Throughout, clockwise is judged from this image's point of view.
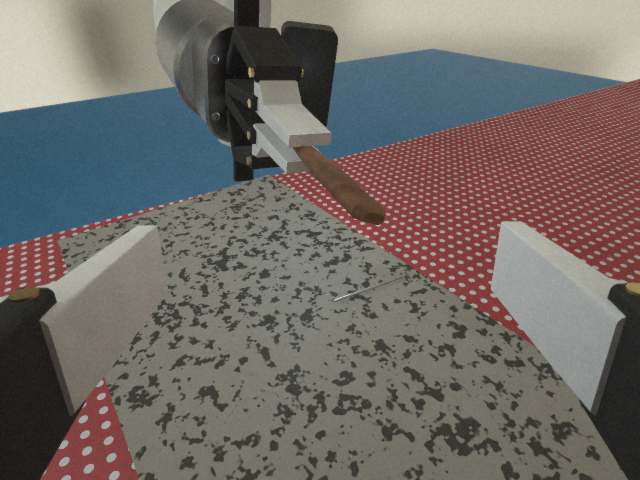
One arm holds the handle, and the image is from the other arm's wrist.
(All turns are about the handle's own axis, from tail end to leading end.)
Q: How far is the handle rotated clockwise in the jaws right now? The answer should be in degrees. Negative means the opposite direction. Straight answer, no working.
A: 22
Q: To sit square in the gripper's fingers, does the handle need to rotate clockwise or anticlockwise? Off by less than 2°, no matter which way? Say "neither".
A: Anticlockwise
